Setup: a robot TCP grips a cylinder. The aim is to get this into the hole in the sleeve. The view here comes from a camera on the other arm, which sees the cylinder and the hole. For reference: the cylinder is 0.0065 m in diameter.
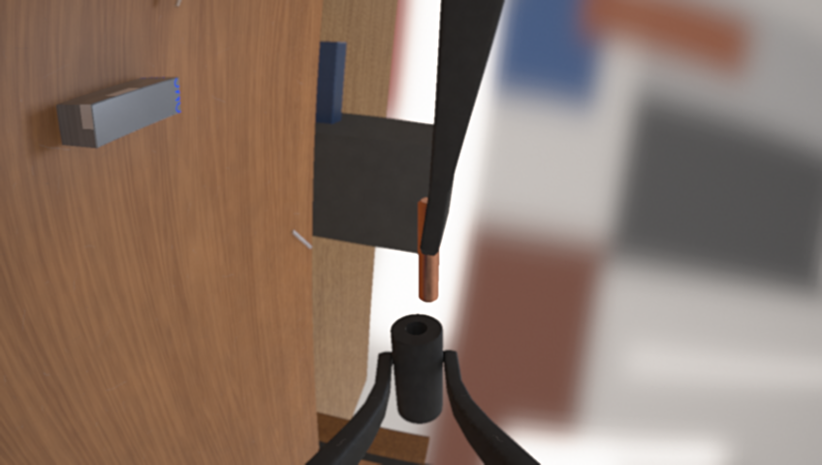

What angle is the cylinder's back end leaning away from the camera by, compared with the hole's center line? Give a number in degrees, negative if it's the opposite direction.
1

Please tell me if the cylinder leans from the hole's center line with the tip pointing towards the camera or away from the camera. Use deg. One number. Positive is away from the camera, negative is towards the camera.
-1

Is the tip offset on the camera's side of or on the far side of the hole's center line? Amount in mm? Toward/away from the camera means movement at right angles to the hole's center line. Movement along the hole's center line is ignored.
far side, 1.9 mm

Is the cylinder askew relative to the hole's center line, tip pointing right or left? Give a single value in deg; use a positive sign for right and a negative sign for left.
-2
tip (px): (428, 299)
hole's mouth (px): (416, 328)
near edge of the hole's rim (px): (416, 335)
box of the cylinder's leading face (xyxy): [420, 295, 435, 303]
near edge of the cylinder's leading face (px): (428, 303)
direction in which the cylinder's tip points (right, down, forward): [0.01, 0.91, 0.42]
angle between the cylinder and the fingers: 9 deg
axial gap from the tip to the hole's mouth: 9.9 mm
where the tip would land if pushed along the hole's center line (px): (428, 324)
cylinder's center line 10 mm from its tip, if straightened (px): (427, 271)
